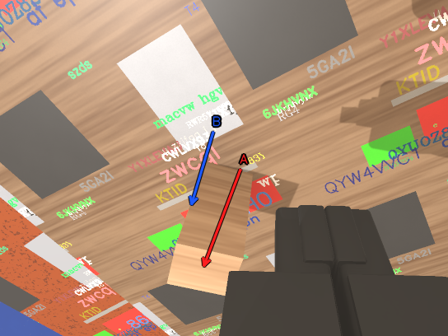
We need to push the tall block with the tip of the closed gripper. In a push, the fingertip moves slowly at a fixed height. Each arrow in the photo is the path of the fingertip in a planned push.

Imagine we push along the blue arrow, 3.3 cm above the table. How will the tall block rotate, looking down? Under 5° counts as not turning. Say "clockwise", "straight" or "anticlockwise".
anticlockwise
